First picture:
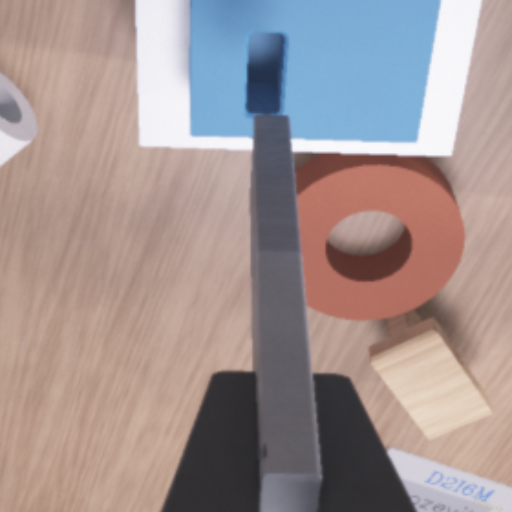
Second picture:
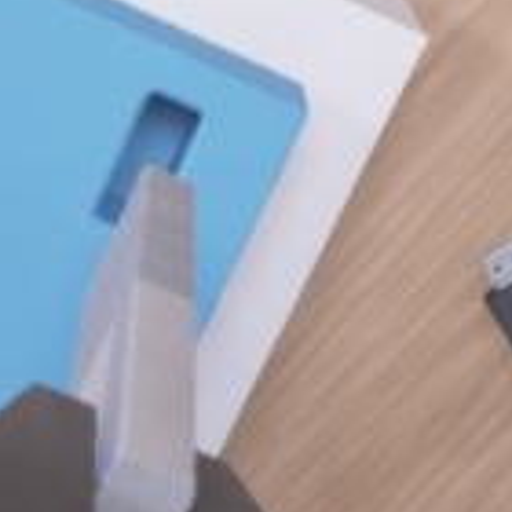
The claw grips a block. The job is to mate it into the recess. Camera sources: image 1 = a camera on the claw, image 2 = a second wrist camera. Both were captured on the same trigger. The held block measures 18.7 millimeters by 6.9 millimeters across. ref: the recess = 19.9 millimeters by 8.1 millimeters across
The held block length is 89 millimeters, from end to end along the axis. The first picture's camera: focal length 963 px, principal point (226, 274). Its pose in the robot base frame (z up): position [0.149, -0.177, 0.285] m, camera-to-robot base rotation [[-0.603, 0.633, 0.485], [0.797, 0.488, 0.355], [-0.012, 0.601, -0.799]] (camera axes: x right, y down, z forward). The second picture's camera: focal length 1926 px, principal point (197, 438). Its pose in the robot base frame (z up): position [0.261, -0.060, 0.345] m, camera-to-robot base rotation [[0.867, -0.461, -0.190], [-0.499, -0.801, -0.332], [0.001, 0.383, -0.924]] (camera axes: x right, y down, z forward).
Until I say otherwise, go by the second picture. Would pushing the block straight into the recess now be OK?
Yes. It's lined up and straight, so slide it straight in.
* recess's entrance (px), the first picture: (264, 75)
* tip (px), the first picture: (269, 157)
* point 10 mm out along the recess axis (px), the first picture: (265, 96)
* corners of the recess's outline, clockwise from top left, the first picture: (248, 33), (285, 34), (279, 116), (245, 114)
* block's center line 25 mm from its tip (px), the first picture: (272, 229)
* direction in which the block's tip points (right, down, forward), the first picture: [0.01, -0.60, 0.80]
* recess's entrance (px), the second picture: (148, 168)
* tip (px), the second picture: (140, 243)
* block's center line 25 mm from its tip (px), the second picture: (134, 309)
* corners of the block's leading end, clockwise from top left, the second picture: (145, 162), (198, 186), (135, 320), (83, 298)
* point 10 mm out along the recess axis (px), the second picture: (146, 187)
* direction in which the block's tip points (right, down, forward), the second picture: [0.00, -0.38, 0.92]
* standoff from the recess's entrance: 36.4 mm
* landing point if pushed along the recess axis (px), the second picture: (147, 167)
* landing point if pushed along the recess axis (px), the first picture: (265, 76)
